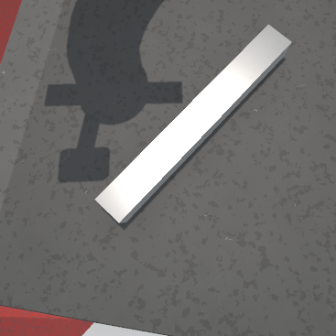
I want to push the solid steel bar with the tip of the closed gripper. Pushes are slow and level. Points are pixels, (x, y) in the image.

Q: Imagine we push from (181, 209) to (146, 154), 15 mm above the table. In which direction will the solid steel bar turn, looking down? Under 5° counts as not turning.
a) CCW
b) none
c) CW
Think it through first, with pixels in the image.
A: In the image, it goes mostly up.
The center of mass is at (199, 120).
The push's line passes left of the center of mass.
Pushing up, left of the center of mass, turns it clockwise.
Answer: c
